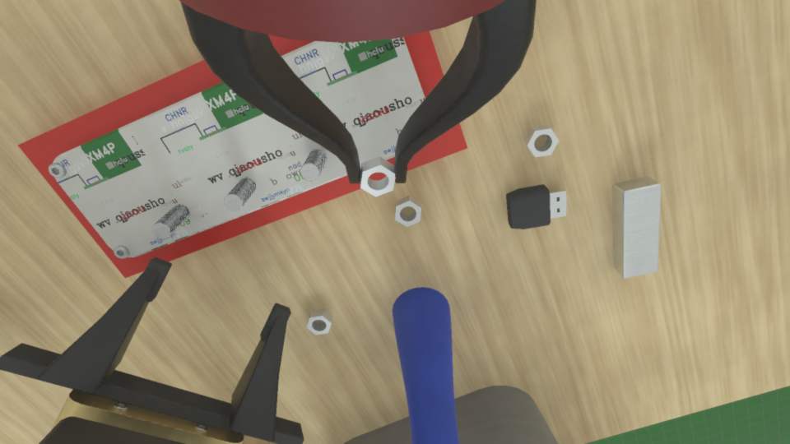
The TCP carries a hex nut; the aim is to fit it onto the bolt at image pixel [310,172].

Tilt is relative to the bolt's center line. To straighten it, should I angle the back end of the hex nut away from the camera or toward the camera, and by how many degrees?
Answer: Toward the camera, 11 degrees
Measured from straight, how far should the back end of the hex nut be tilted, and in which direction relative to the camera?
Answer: 11°, toward the camera
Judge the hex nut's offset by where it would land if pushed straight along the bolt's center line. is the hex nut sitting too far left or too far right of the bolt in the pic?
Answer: too far right
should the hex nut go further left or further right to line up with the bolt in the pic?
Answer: further left
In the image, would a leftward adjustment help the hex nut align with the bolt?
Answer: Yes
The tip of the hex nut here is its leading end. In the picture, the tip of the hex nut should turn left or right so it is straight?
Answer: right
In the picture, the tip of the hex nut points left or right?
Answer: left
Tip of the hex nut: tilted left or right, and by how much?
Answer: Left by 9°
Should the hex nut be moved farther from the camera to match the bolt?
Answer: Yes
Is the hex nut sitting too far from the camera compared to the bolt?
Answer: No
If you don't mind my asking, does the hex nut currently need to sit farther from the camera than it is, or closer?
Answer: farther
